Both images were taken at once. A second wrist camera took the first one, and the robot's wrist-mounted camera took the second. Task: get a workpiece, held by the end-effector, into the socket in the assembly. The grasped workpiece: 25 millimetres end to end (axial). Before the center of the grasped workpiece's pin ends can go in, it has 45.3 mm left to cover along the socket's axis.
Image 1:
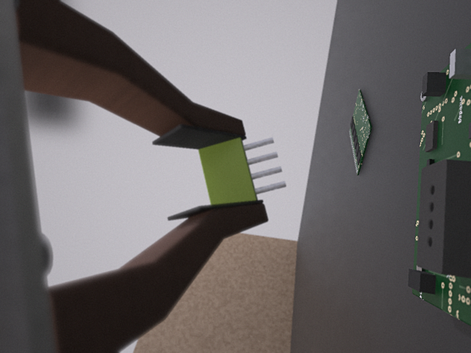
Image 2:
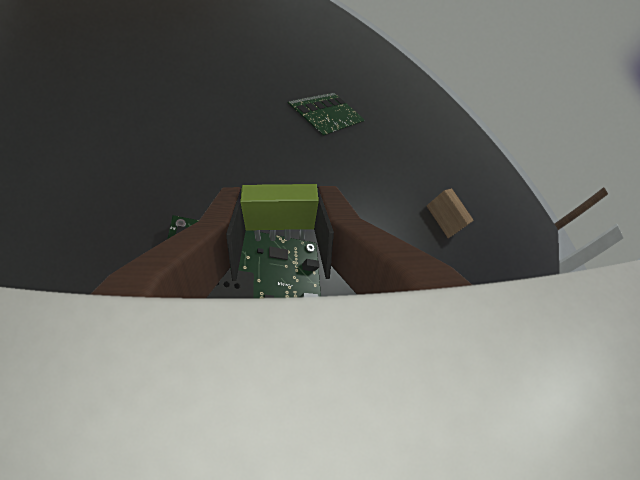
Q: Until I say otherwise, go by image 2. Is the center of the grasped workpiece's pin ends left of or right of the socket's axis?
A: Right
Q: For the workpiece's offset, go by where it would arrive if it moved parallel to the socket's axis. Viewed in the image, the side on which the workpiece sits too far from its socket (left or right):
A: Right
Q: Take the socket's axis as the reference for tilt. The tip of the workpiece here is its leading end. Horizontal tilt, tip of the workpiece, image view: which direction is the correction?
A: Left
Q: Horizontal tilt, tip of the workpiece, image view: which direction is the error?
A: Right
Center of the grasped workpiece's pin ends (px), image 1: [279, 161]
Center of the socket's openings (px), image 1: [430, 215]
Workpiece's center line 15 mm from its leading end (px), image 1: [235, 173]
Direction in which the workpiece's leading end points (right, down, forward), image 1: [0.96, -0.26, -0.13]
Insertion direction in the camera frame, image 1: [0.97, 0.10, -0.20]
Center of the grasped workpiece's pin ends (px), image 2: [280, 238]
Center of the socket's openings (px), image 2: [221, 283]
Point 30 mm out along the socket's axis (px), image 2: [235, 253]
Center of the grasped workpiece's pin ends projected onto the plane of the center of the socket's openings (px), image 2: [246, 286]
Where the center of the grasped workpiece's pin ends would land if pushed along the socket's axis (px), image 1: [432, 175]
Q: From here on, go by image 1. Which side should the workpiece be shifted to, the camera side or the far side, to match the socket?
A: The camera side, 1.9 mm.
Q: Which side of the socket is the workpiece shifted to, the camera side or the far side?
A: The far side, 1.9 mm.
